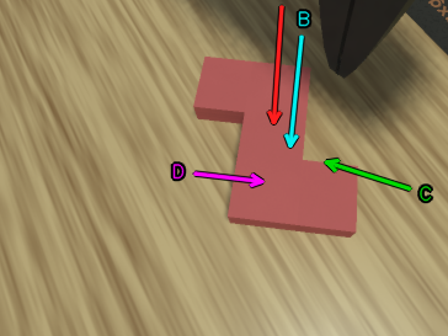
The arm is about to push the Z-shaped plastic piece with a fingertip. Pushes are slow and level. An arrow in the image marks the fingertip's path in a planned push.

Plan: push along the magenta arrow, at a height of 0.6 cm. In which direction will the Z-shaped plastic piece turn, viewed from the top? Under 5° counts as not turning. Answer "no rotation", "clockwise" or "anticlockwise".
anticlockwise
